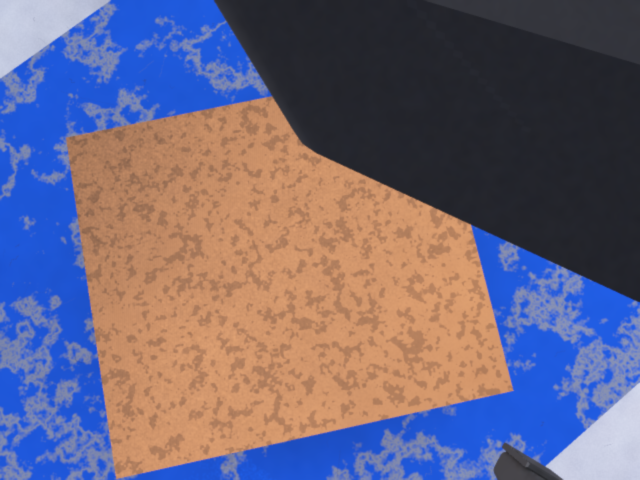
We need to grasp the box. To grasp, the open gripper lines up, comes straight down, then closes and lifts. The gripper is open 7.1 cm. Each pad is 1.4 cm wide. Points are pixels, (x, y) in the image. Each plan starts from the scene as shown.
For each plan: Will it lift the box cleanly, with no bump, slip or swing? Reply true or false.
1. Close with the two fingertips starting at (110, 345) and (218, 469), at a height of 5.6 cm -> false
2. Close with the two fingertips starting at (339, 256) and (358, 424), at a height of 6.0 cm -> false
